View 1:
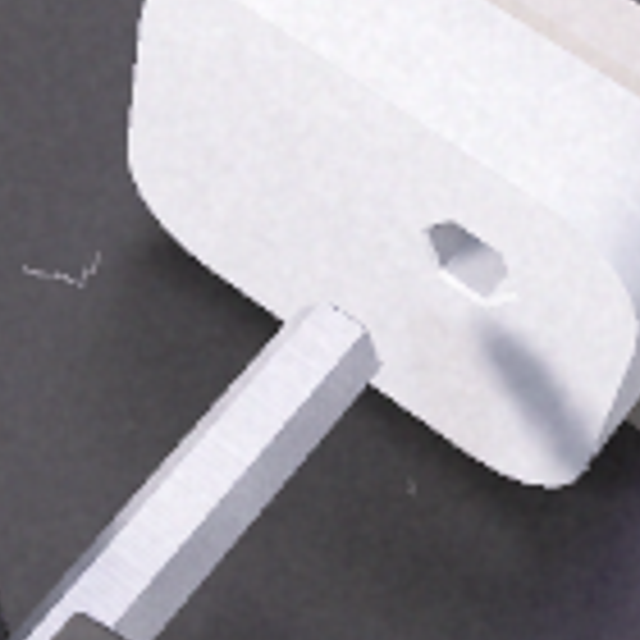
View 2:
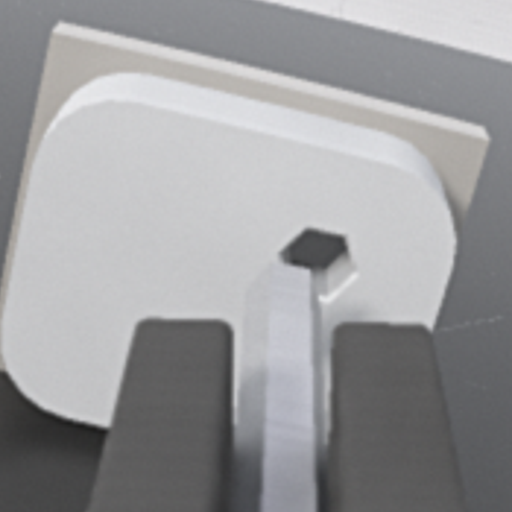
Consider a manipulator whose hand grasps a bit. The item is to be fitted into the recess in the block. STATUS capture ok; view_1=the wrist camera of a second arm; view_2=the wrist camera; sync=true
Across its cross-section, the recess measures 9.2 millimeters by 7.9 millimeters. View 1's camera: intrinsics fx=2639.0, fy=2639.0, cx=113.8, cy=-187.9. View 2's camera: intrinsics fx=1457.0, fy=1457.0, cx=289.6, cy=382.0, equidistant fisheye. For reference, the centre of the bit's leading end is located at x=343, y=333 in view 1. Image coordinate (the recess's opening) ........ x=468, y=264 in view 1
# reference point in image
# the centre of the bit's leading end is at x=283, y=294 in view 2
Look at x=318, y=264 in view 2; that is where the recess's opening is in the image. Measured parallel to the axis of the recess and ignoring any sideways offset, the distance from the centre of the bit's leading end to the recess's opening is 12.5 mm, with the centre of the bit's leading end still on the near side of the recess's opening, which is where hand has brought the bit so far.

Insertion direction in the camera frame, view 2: [0.00, -0.43, 0.90]
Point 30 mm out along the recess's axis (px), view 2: x=322, y=369
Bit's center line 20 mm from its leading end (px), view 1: x=197, y=504
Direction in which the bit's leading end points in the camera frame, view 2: [0.00, -0.43, 0.90]
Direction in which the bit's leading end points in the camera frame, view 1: [0.63, -0.57, 0.53]
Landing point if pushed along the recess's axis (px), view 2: x=284, y=255
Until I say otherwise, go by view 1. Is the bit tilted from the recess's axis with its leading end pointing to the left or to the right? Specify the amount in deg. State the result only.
0°
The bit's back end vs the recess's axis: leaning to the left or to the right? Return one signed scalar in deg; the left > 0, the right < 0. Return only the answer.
0
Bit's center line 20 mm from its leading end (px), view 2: x=282, y=369
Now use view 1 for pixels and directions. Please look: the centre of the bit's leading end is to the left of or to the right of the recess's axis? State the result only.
Left
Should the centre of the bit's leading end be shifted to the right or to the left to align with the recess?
Right
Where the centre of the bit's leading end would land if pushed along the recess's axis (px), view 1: x=427, y=235
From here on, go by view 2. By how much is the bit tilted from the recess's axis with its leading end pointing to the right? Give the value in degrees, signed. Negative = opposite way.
0
